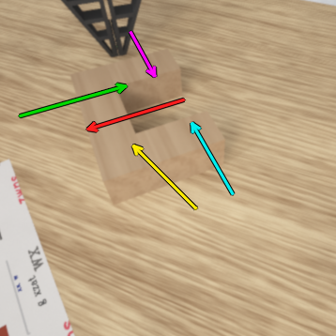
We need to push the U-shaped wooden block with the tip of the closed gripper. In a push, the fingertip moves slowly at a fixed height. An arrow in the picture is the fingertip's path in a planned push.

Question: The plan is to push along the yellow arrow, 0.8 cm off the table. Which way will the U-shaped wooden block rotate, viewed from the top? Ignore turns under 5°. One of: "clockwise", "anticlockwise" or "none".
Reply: clockwise
